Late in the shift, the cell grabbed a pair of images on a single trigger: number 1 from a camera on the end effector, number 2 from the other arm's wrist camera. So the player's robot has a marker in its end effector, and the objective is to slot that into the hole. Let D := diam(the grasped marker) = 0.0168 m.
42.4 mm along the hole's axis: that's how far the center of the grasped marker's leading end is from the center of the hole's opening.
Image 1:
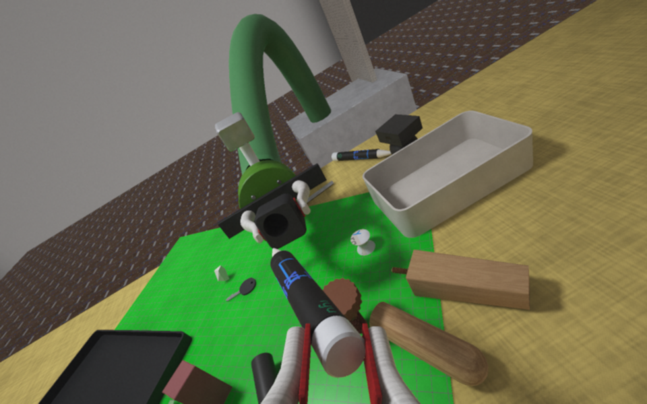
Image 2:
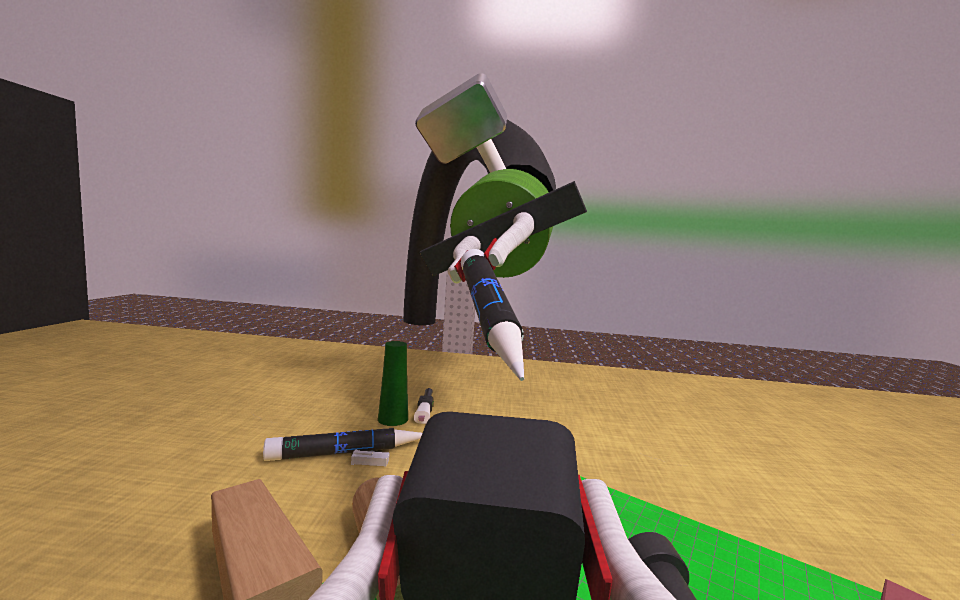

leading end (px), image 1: (273, 249)
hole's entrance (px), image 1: (276, 225)
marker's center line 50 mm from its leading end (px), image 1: (289, 272)
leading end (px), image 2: (522, 378)
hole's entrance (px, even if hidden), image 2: (509, 460)
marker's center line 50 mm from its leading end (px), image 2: (496, 316)
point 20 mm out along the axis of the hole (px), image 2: (514, 412)
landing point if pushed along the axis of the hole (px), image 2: (515, 468)
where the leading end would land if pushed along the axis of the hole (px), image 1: (276, 228)
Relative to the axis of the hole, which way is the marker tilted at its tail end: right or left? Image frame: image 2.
left
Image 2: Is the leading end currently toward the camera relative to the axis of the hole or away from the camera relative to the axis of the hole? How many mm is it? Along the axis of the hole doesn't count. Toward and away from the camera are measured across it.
away, 2.8 mm
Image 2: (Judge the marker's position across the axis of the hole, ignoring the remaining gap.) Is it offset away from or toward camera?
Away
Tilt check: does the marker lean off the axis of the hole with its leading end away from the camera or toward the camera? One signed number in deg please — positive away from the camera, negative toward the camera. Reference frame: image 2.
0
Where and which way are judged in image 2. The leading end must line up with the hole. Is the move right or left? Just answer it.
left
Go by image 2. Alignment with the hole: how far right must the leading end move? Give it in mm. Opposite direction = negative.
-1.7
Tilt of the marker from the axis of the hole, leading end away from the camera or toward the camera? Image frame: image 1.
away
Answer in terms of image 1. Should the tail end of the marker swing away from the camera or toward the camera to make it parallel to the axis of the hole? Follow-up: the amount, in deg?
away, 10°
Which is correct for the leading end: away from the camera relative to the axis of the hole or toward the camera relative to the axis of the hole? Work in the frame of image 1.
away
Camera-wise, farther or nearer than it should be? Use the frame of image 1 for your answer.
Farther
